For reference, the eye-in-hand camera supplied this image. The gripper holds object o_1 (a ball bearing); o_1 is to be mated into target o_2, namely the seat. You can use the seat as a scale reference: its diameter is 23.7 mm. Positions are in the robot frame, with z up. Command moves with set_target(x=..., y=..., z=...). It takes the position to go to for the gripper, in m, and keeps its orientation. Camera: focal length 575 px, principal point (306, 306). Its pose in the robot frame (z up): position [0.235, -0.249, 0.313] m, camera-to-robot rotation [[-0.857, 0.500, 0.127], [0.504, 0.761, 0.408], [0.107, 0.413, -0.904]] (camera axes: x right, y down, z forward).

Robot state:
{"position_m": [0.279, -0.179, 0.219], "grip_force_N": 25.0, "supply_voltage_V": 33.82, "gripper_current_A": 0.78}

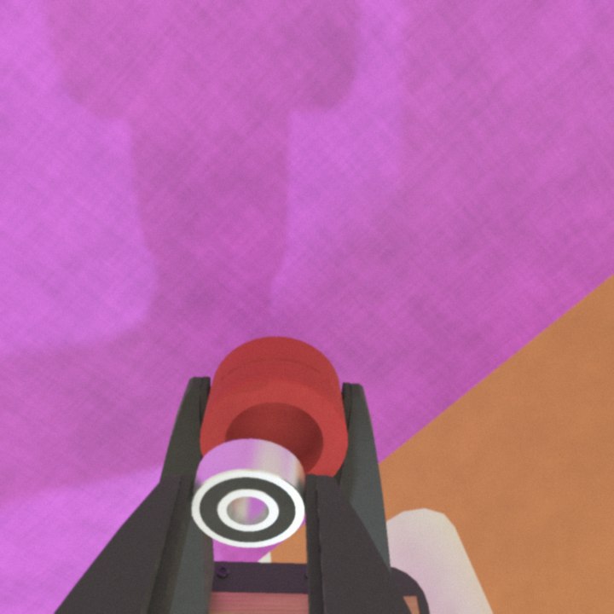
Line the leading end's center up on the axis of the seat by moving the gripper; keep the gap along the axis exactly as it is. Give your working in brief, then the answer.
Now at [0.279, -0.179, 0.219]
Move by [-0.002, 0.005, 0.000]
x: 0.279 - 0.002 = 0.277
y: -0.179 + 0.005 = -0.174
z: 0.219 + 0.000 = 0.219
Answer: set_target(x=0.277, y=-0.174, z=0.219)
